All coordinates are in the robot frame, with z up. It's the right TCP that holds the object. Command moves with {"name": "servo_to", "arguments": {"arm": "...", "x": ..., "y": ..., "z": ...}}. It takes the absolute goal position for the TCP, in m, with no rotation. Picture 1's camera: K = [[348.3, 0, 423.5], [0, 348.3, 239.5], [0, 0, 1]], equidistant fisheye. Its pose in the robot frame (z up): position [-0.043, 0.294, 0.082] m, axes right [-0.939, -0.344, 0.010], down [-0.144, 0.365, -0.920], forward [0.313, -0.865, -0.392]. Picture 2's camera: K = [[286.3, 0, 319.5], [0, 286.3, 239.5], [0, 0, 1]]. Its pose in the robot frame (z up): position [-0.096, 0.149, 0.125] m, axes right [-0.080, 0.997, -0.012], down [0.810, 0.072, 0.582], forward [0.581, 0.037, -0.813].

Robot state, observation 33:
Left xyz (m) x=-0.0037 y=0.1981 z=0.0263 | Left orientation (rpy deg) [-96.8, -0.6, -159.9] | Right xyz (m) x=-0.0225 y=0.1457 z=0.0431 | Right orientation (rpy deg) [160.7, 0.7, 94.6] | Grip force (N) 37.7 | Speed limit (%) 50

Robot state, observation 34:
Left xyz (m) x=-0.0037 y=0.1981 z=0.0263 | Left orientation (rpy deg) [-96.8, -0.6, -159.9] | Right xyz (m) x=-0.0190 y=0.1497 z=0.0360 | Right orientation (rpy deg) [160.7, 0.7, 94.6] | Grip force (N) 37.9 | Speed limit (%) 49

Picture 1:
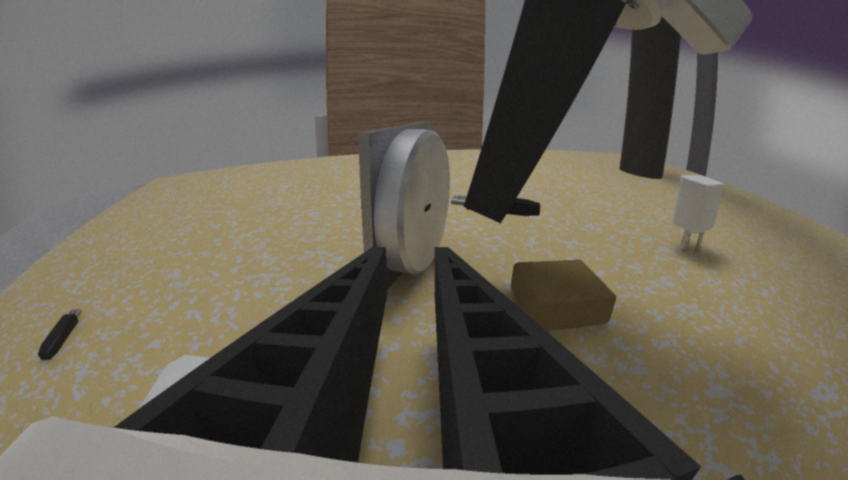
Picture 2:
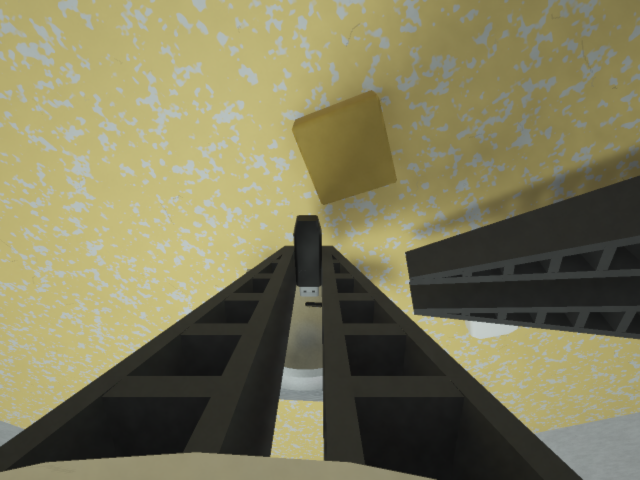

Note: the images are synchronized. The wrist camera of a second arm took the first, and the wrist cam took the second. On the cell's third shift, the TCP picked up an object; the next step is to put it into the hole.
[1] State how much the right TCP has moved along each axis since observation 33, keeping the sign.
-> x=0.0035 y=0.0040 z=-0.0071

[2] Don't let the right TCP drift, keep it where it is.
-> {"name": "servo_to", "arguments": {"arm": "right", "x": -0.0190, "y": 0.1497, "z": 0.0360}}
